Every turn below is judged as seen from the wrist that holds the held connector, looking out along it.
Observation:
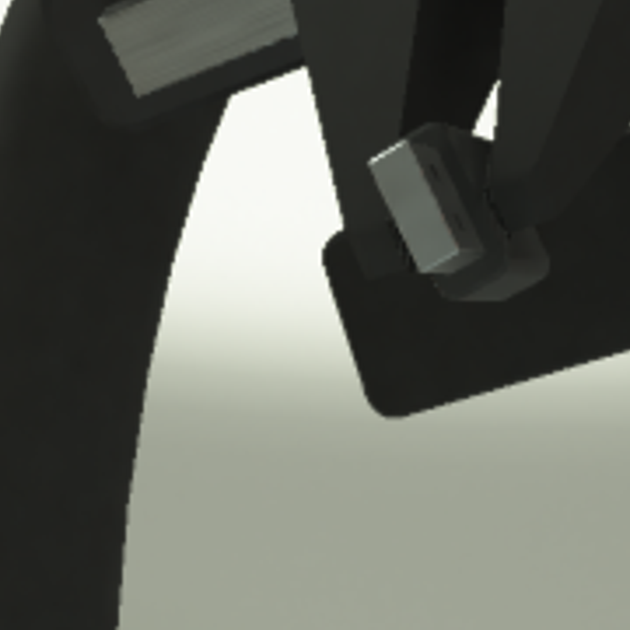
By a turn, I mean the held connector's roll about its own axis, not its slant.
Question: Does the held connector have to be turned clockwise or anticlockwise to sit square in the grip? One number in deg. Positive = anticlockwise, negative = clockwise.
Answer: 11
